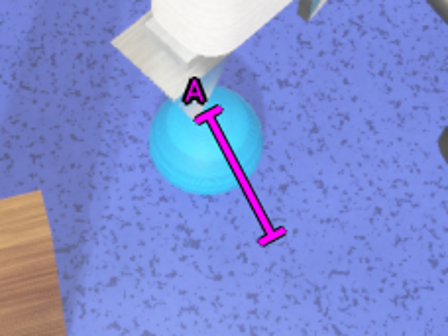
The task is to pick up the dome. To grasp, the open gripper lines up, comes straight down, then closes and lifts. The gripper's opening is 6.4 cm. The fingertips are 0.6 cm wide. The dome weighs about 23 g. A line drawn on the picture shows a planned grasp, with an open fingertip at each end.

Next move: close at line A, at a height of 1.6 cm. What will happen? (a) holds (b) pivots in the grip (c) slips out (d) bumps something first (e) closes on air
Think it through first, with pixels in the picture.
Open fingertips: (208, 114) and (272, 236)
Way in: a finger hits the dome at (205, 106).
Answer: d
